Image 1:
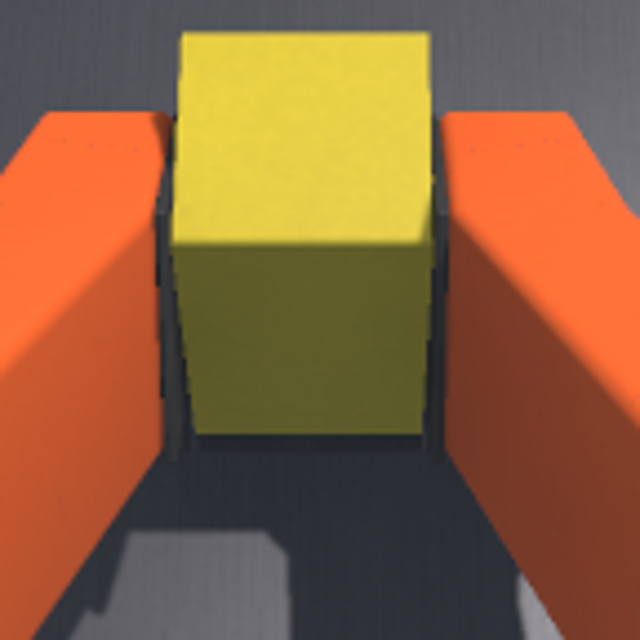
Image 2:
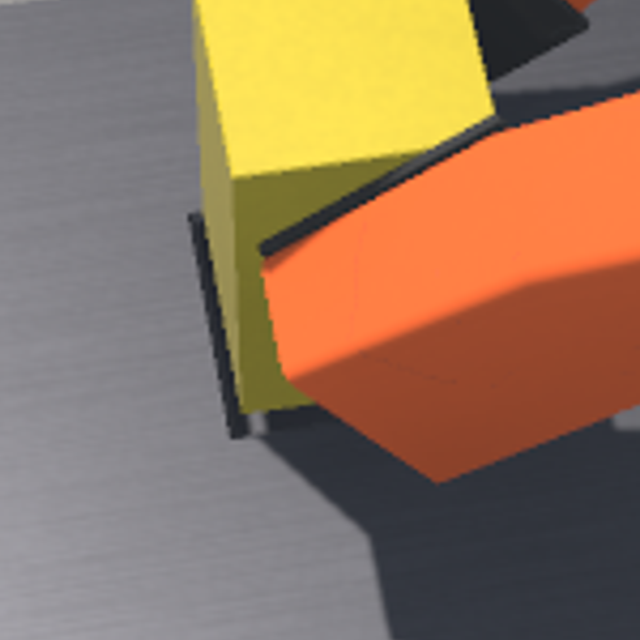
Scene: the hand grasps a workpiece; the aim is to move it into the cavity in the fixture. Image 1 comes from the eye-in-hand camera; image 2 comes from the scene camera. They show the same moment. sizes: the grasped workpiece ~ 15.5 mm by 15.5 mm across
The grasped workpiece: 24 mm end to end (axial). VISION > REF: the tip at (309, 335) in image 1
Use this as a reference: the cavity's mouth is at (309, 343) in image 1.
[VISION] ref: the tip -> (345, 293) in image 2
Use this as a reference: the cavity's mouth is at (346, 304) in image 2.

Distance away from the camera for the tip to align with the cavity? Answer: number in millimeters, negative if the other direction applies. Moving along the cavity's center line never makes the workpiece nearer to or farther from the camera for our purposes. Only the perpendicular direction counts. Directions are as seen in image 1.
0
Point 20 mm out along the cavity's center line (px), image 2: (345, 108)
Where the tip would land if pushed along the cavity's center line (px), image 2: (345, 303)
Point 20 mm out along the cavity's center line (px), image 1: (304, 183)
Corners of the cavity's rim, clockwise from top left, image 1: (198, 245), (421, 245), (426, 446), (189, 446)
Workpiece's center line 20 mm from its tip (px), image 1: (304, 173)
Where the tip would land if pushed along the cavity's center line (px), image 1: (309, 343)
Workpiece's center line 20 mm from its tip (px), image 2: (344, 97)
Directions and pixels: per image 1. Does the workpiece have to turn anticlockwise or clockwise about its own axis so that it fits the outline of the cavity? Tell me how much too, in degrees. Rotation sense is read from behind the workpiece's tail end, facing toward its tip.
0°
